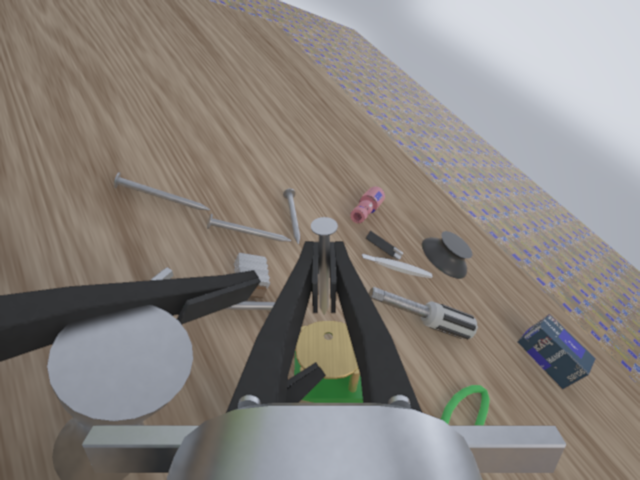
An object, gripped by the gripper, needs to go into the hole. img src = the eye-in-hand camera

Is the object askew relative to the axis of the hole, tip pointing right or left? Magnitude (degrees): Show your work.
Tip at (324, 314)
50 mm back along its center line: (324, 251)
If it were straight, that would be at (329, 249)
The difference has a component of 5.0 px left
At about 2.1 px/mm, that's 5.0 / 2.1 = 2.4 mm
Its tail end leans asin(2.4 / 50) = 3° that way, so its tip points right
Final answer: 3° right
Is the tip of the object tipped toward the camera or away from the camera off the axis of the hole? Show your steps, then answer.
If it were straight, the object would be seen about 38° from end-on
It's seen about 36° from end-on
Its tail end leans 38 - 36 = 2° toward the camera, so its tip points away from the camera
Final answer: away
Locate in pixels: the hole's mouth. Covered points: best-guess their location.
(328, 335)
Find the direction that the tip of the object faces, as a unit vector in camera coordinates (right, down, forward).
[0.00, 0.73, 0.68]
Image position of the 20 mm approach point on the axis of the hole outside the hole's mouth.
(330, 315)
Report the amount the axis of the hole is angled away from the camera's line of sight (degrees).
35
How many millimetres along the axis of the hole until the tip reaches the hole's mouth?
19.7 mm
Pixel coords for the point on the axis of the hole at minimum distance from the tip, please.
(330, 315)
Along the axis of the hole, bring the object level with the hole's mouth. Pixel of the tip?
(322, 335)
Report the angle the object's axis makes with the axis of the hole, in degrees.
3
